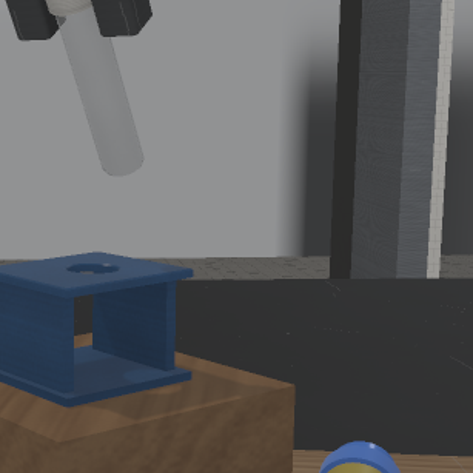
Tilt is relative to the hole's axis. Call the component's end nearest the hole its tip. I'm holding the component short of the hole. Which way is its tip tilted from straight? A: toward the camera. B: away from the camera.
B
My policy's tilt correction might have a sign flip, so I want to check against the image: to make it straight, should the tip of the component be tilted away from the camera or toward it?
The tip should be tilted toward the camera.
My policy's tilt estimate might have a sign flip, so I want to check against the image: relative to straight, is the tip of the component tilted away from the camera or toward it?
The tip is tilted away from the camera.
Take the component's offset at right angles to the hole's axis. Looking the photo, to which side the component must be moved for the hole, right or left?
Left
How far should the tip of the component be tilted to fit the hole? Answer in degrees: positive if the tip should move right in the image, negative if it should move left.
-14°
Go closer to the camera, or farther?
Closer.
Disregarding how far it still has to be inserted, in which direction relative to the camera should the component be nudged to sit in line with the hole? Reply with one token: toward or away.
toward
